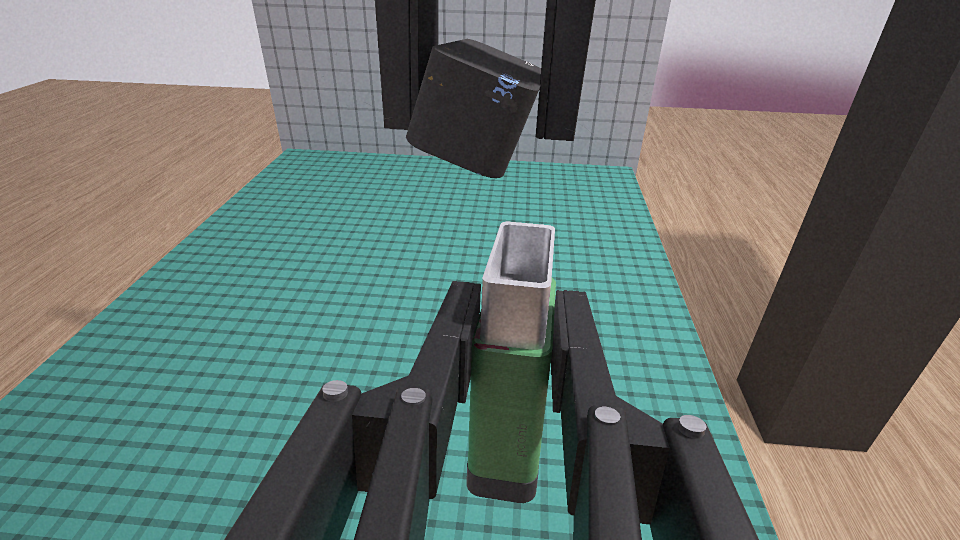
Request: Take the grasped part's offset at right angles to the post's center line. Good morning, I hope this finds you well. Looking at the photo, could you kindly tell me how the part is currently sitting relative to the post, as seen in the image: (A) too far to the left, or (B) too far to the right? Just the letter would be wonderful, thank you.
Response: A
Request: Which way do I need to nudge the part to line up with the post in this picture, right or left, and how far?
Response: Right, 15 mm
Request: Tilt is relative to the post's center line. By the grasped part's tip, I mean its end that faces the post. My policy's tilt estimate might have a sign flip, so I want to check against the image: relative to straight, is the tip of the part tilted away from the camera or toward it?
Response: The tip is tilted away from the camera.
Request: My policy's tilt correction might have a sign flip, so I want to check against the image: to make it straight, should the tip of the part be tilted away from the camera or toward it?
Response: The tip should be tilted toward the camera.
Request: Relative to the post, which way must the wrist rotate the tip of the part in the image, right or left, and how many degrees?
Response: Right, 18 degrees
